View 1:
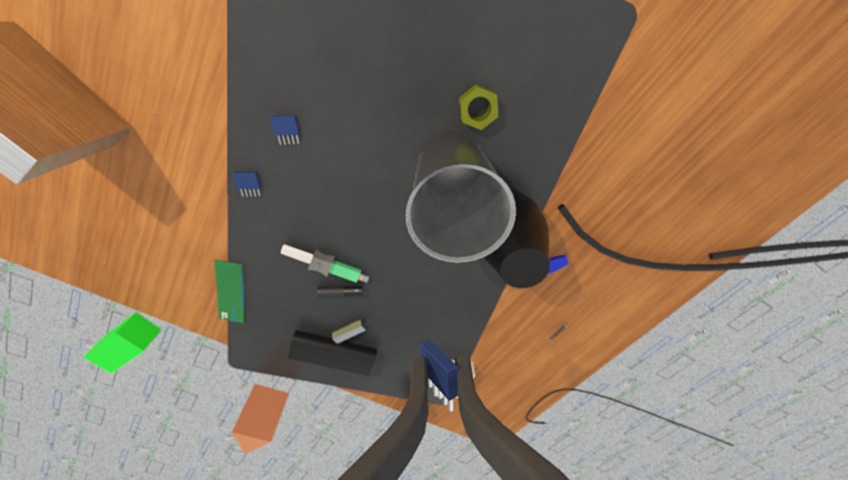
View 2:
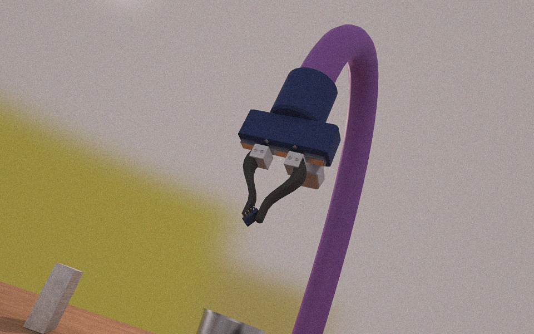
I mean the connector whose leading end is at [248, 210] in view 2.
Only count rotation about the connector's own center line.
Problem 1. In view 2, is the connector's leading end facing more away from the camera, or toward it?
Toward

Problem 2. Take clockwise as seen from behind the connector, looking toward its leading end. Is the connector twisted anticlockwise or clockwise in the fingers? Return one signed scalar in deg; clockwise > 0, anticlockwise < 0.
-32

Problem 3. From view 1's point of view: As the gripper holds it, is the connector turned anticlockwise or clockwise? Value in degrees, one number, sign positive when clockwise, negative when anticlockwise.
-32

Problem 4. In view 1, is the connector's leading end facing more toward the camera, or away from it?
Away
